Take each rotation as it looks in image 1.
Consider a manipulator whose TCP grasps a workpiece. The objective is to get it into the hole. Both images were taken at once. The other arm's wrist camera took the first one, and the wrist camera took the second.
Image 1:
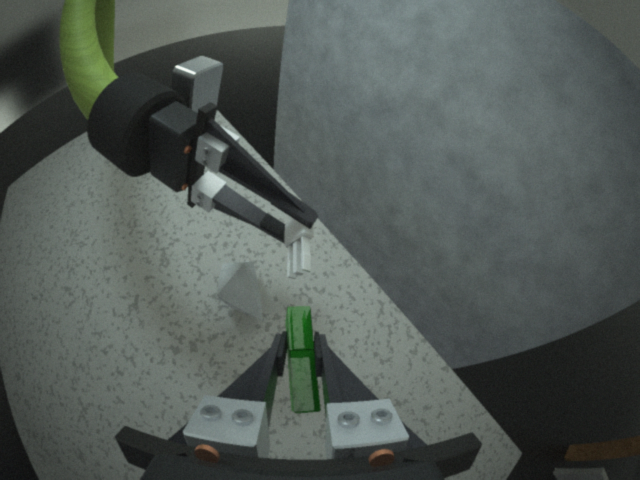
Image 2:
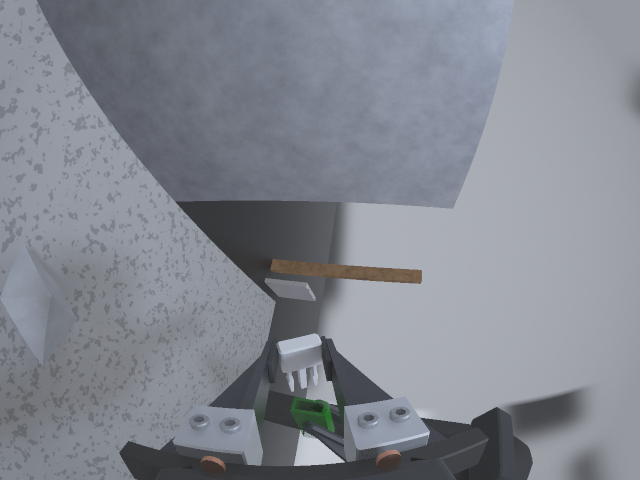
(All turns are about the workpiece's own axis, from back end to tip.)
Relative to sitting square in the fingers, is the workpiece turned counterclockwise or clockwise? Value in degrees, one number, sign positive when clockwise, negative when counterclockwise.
15
